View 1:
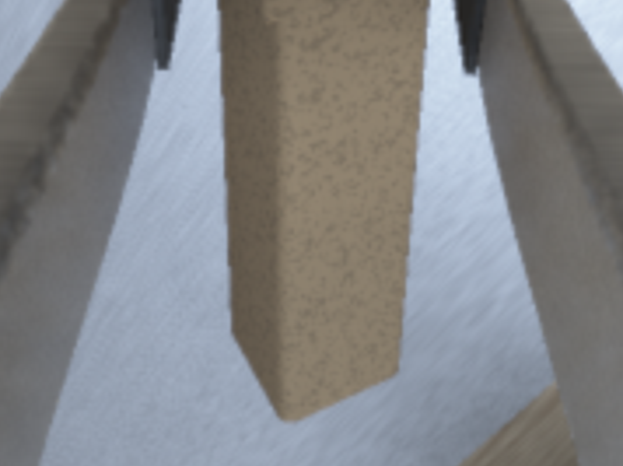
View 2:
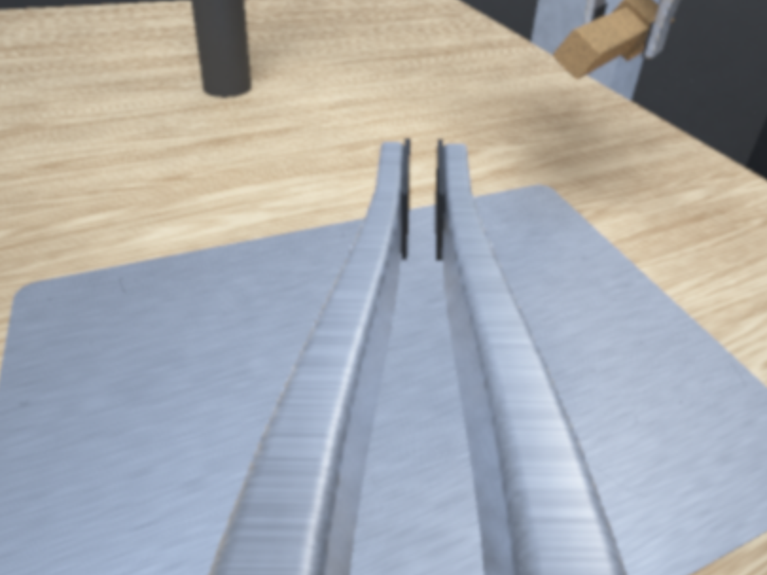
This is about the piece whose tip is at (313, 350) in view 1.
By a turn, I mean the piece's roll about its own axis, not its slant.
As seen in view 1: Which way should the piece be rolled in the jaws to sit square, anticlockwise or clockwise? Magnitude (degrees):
Clockwise, 28.2 degrees
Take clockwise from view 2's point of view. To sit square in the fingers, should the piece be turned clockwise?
No
